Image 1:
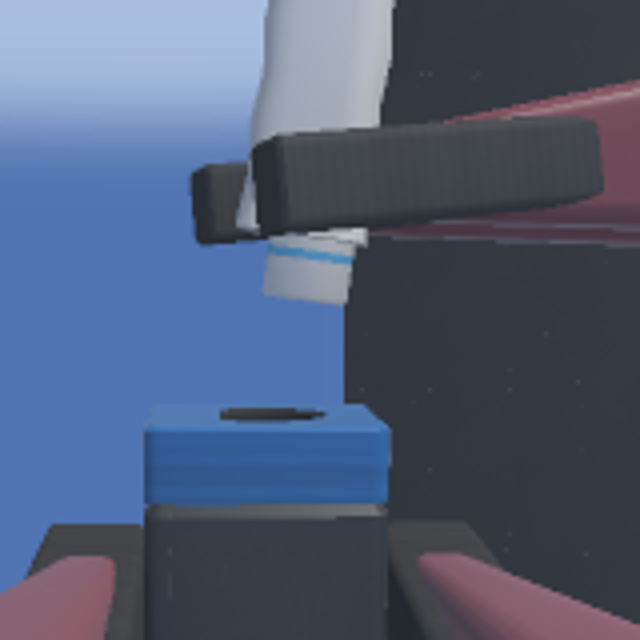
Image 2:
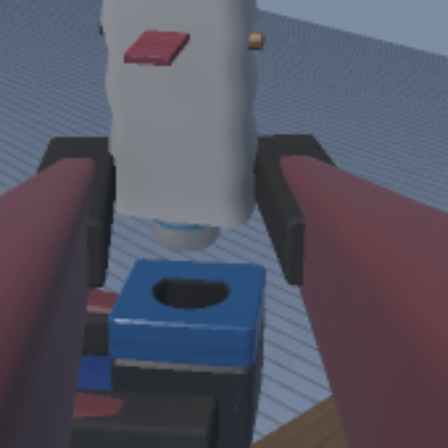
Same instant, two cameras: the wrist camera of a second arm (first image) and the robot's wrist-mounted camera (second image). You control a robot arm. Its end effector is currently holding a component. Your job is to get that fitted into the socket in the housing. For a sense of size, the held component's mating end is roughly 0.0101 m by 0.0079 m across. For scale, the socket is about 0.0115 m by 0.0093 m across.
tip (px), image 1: [294, 299]
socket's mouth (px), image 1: [262, 414]
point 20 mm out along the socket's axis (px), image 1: [262, 209]
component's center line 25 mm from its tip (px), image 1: [329, 46]
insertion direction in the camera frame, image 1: [0.00, 1.00, -0.05]
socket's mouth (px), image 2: [191, 290]
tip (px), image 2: [186, 235]
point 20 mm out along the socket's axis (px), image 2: [190, 175]
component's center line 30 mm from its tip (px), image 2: [181, 53]
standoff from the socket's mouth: 11.3 mm
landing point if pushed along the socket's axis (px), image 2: [186, 299]
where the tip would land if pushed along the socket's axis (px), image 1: [294, 414]
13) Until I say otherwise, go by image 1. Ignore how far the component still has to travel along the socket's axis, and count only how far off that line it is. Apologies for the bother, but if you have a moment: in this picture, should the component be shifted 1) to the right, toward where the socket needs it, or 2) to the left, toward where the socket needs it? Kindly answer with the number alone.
2
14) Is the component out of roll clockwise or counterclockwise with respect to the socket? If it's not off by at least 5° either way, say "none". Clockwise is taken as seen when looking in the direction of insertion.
clockwise
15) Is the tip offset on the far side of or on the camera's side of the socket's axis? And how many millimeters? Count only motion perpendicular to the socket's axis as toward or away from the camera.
0.0 mm
